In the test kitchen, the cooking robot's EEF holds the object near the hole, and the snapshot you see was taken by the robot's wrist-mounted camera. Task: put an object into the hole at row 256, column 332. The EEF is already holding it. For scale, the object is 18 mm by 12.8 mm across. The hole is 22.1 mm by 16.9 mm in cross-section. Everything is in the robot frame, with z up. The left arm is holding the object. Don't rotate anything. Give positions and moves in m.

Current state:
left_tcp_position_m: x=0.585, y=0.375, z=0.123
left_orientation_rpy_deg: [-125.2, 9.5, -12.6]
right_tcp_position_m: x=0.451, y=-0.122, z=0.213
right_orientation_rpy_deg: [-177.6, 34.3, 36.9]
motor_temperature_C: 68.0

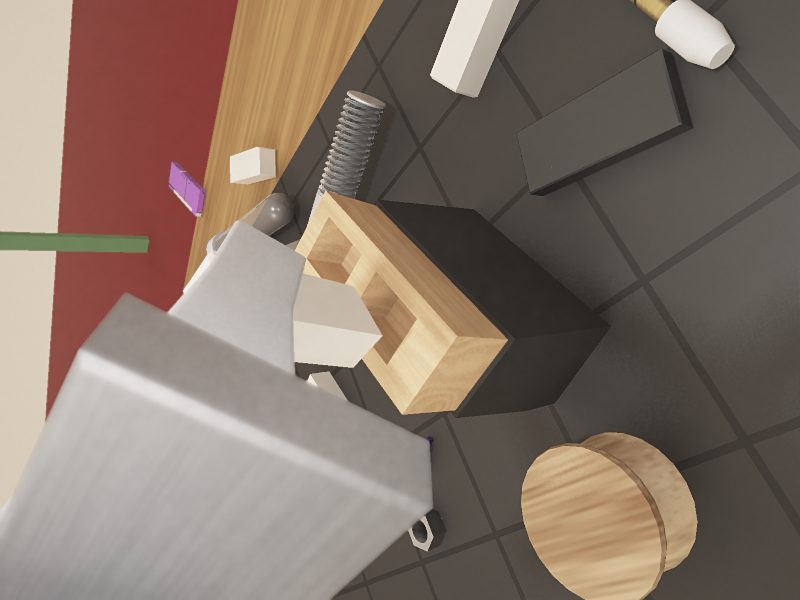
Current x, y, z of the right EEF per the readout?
x=0.451, y=-0.122, z=0.213

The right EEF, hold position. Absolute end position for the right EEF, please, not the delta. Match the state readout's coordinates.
x=0.451, y=-0.122, z=0.213
